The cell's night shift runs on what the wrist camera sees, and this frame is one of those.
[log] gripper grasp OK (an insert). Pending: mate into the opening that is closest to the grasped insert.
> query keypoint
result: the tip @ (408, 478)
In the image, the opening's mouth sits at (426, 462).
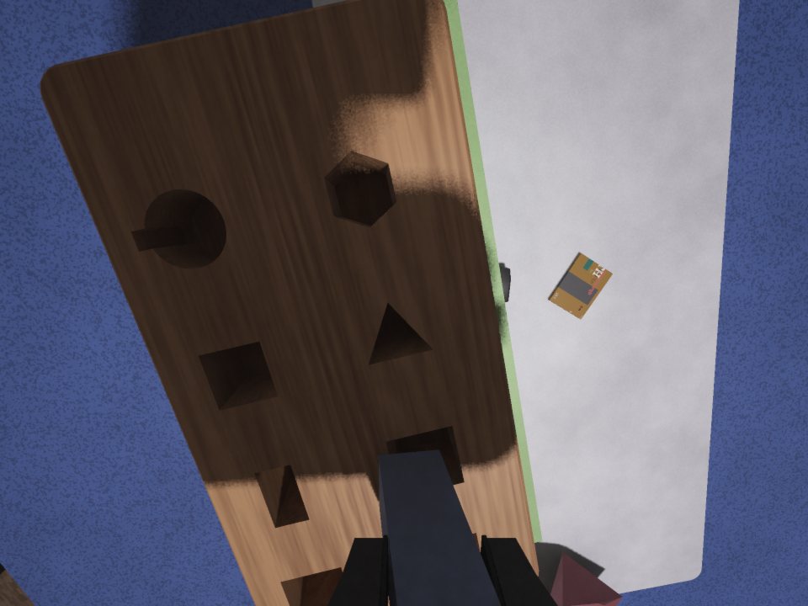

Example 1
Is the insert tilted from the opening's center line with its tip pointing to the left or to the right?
Left

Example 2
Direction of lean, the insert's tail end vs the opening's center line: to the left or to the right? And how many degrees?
Right, 4°

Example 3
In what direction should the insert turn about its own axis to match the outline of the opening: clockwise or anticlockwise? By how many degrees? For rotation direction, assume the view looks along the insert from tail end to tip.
Anticlockwise, 13°

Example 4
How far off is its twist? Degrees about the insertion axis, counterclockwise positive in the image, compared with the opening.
-13

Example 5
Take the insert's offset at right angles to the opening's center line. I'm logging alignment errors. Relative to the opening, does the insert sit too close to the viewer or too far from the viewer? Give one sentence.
It sits too far from the viewer.
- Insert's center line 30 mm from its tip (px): (434, 586)
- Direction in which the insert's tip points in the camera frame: [-0.14, -0.21, 0.97]

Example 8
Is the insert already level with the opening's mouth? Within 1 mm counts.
Yes
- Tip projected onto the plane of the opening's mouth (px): (408, 476)
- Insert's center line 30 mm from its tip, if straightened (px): (422, 589)
